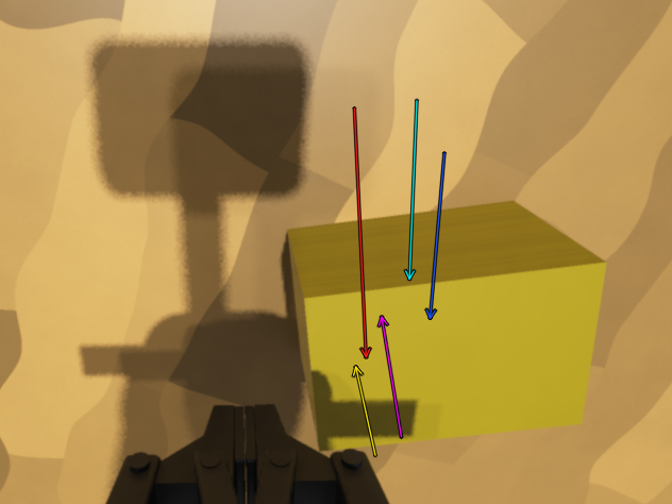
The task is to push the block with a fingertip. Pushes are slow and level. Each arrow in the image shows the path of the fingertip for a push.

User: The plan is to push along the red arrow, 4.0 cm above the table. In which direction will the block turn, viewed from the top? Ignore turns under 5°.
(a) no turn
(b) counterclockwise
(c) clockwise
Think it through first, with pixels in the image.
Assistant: The push goes from [354, 107] to [366, 357].
In the image, it goes mostly down.
The center of mass is at [422, 318]. Projected to the push's height, it's at [435, 340].
The push's line passes left of the center of mass.
Pushing down, left of the center of mass, turns it counterclockwise.
Answer: b
